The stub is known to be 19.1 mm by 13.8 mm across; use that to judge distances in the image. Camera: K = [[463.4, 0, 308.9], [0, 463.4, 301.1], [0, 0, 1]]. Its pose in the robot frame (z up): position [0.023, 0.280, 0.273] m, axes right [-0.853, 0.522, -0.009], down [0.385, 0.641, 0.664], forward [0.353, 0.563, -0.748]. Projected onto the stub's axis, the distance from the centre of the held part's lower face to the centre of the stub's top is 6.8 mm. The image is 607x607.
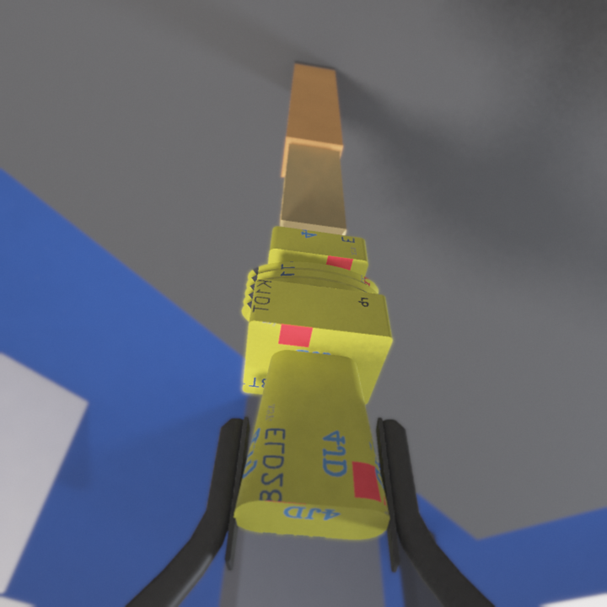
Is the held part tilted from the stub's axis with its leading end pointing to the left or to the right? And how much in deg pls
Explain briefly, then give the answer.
Leading end at x=314, y=261
50 mm back along its center line: x=313, y=409
If it were straight, that would be at x=313, y=409
The difference has a component of 0.6 px to the left
At about 4.97 px/mm, that's 0.6 / 4.97 = 0.1 mm
Its tail end leans asin(0.1 / 50) = 0° that way
Answer: 0 degrees
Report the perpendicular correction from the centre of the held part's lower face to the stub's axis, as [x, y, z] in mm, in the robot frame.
[1.2, -0.2, 0.0]
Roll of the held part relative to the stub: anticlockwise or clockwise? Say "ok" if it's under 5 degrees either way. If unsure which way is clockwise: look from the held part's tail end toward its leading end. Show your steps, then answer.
Across its leading end, its midline runs from x=269, y=255 to x=358, y=266
Matched to the stub, that would run from x=269, y=255 to x=358, y=266
So it's rolled about 0°
Answer: ok
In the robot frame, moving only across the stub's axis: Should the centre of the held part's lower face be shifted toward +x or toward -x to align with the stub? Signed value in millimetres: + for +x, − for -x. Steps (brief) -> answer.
Move to the right ≈ -1.1 mm, along [-0.85, 0.52, 0.00]
Move away from the viewer ≈ 0.4 mm, along [0.52, 0.85, 0.00]
x: -1.1 × -0.85 + 0.4 × 0.52 = 1.1 mm
Answer: 1.1
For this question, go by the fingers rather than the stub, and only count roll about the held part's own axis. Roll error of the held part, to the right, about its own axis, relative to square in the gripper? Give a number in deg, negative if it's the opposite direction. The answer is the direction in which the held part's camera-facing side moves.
9
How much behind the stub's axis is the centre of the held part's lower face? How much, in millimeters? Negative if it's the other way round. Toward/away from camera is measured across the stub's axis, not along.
-0.4
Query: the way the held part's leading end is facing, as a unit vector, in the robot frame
[0.00, 0.00, -1.00]
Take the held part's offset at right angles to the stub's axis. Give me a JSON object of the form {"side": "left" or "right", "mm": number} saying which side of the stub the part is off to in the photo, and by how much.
{"side": "right", "mm": 1.1}
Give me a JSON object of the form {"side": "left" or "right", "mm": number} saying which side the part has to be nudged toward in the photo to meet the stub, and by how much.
{"side": "left", "mm": 1.1}
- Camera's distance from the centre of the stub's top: 13.7 cm
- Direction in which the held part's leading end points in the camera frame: [0.01, -0.66, 0.75]
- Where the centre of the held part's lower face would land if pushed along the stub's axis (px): x=314, y=247
